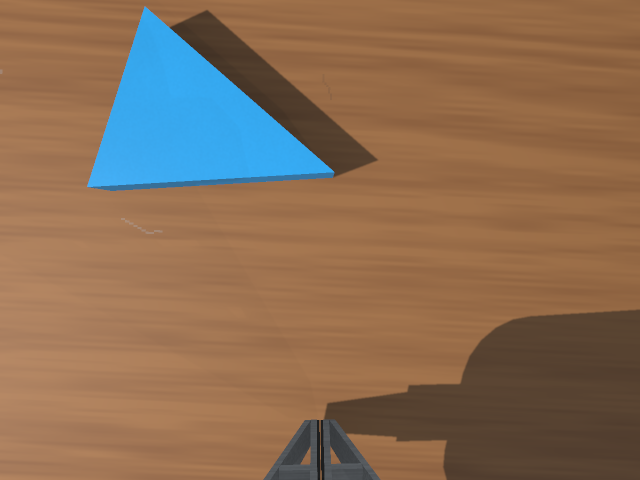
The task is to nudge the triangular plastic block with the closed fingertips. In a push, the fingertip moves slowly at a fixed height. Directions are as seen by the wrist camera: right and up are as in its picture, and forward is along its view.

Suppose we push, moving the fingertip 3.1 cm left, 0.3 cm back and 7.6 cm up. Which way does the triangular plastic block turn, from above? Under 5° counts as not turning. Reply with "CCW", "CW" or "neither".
neither

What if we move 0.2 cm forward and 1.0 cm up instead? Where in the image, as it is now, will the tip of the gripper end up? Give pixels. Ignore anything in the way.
(320, 393)
